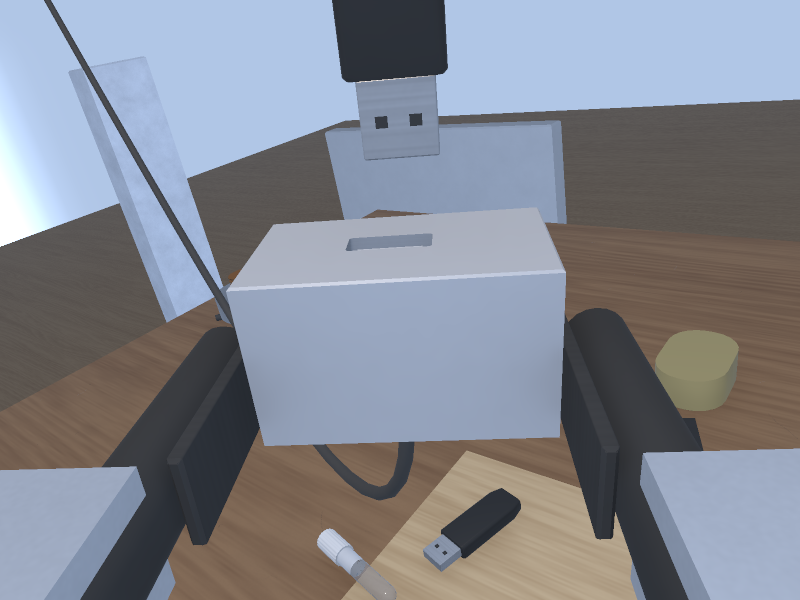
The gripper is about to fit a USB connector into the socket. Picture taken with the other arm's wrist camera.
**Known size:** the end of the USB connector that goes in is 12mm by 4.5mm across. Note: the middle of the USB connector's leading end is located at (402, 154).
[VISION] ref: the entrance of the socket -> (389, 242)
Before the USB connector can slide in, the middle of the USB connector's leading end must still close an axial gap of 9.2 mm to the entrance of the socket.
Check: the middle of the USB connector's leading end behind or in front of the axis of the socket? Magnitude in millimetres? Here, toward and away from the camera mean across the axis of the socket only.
behind, 13.9 mm
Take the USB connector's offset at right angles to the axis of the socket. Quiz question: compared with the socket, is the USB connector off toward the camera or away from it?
Away from it
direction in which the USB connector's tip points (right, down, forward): [0.09, 0.88, 0.46]
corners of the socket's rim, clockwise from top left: (349, 238), (432, 233), (431, 245), (344, 251)
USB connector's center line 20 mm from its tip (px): (390, 17)
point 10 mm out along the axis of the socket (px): (382, 175)
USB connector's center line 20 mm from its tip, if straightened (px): (390, 17)
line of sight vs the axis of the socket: 69°
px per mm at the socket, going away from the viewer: 2.5
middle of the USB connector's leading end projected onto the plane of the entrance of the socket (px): (407, 209)
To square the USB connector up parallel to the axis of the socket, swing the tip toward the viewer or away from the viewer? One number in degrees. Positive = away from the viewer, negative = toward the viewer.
0
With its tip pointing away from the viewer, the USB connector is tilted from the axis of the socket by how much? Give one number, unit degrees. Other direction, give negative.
0
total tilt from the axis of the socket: 0°
